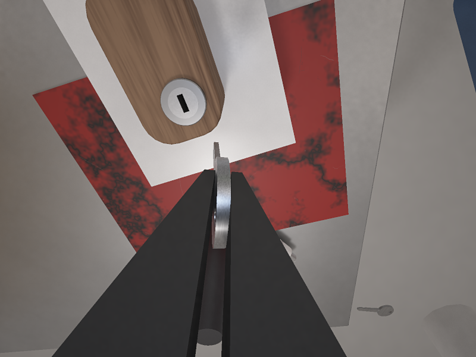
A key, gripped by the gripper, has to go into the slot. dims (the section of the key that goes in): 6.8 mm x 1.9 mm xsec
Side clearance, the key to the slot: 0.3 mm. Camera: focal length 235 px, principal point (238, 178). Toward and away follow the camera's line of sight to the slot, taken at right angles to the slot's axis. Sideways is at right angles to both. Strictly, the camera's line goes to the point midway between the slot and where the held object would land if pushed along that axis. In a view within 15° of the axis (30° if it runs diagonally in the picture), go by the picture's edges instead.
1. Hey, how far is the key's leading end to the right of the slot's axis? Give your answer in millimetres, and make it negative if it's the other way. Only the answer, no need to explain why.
20.0
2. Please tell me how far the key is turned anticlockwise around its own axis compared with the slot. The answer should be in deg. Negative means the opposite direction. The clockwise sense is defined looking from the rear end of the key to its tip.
-24
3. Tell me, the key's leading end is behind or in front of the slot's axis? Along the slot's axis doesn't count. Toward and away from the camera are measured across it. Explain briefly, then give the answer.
Tip at (215, 147), slot at (183, 103)
Gap along the axis ≈ 9.1 mm
Pushed straight in, it lands at (217, 140)
Its miss has a component of 16.7 px away from the viewer
Scale that way ≈ 2.19 px/mm
Offset = 16.7 / 2.19 = 7.6 mm
Answer: behind
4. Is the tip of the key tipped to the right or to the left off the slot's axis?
left
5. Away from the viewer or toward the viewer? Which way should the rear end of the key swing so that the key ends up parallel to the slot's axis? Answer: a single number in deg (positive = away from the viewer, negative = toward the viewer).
5
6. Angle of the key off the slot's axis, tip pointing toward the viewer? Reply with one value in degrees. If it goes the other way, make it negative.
-5
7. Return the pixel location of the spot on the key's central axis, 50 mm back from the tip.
(221, 217)
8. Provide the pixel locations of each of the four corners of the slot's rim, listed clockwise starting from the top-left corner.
(176, 95), (182, 93), (189, 111), (183, 112)
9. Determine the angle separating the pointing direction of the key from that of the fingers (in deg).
6°
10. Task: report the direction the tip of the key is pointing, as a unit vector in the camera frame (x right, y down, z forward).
[-0.11, -0.44, 0.89]
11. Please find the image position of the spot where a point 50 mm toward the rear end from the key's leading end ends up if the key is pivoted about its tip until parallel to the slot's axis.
(199, 223)
